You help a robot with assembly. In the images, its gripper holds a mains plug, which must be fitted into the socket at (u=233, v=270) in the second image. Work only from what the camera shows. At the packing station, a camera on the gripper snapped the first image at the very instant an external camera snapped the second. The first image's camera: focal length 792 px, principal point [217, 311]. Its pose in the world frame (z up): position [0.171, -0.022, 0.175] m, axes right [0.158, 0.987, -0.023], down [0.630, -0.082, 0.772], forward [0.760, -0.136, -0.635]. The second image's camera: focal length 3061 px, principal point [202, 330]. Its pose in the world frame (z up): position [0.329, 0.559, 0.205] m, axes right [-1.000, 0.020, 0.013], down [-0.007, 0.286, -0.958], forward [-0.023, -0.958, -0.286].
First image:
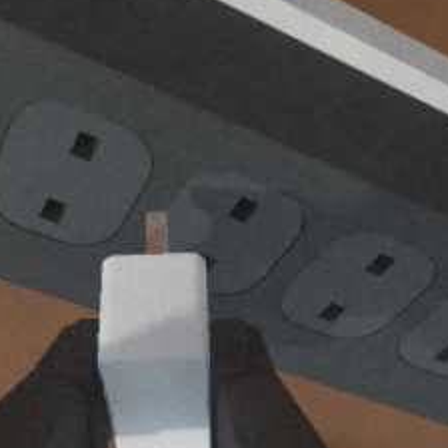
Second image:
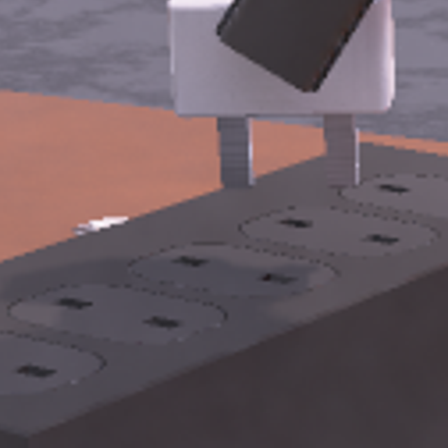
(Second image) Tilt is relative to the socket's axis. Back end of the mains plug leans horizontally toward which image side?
Left

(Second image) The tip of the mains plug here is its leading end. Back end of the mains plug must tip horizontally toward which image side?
Right

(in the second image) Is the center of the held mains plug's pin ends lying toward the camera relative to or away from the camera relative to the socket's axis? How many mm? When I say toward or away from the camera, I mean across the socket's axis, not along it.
Away, 12.5 mm

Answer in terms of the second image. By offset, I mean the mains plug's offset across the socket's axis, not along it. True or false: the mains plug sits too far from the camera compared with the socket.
True

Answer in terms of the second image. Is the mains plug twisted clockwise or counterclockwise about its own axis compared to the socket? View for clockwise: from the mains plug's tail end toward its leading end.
Counterclockwise

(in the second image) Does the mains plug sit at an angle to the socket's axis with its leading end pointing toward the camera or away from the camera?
Away

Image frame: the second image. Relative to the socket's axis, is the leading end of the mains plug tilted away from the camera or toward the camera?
Away
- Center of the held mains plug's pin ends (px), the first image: [159, 253]
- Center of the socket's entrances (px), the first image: [221, 238]
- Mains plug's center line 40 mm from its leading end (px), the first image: [160, 410]
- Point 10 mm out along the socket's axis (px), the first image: [221, 268]
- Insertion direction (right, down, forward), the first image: [0.02, -0.77, 0.63]
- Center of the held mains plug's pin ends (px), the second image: [290, 186]
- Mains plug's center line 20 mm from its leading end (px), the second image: [284, 93]
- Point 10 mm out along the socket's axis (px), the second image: [234, 222]
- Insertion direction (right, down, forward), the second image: [-0.01, 0.96, 0.29]
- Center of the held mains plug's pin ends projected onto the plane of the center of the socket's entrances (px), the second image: [288, 255]
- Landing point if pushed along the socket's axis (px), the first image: [164, 208]

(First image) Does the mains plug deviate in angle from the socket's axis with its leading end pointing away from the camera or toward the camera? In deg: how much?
Toward, 4 degrees
